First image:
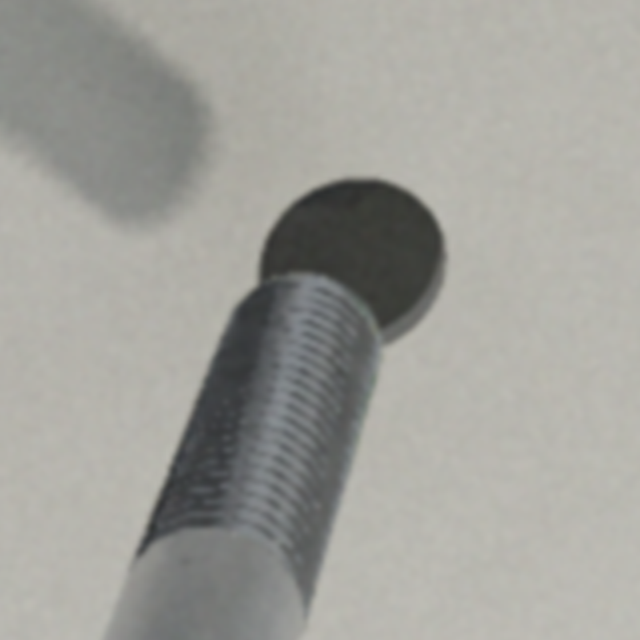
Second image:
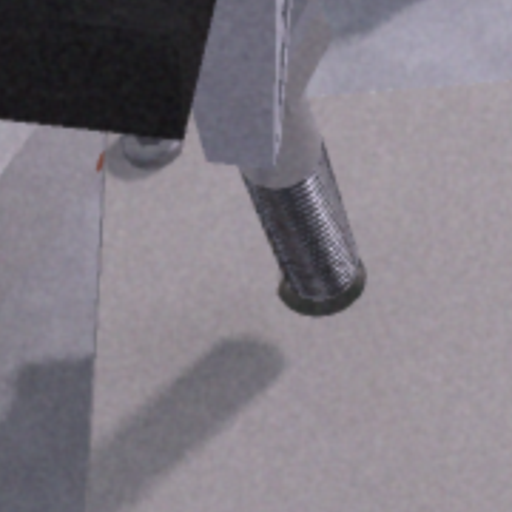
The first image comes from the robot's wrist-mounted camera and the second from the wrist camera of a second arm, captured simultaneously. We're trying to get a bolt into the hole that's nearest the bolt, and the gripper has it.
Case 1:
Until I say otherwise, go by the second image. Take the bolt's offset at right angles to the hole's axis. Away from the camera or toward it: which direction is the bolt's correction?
Away from the camera.
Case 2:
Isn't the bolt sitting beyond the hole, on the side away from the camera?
No
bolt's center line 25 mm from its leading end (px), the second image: (282, 159)
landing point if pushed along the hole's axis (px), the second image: (327, 304)
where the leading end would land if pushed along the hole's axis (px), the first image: (287, 289)
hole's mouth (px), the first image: (352, 267)
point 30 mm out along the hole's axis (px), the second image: (288, 89)
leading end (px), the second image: (320, 264)
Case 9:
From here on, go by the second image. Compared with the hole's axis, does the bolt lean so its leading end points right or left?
right
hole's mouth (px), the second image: (320, 279)
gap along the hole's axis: 6.9 mm
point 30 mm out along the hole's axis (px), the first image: (439, 553)
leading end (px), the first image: (302, 347)
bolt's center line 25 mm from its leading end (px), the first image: (220, 586)
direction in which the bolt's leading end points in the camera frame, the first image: [0.25, -0.57, 0.78]
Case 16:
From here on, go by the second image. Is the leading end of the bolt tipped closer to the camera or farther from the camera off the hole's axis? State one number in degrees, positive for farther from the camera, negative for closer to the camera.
13.6
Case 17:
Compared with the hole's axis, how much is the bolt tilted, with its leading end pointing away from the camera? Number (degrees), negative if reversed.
13.6
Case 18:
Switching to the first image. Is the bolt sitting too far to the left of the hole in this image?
Yes
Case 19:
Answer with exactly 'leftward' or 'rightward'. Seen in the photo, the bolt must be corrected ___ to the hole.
rightward
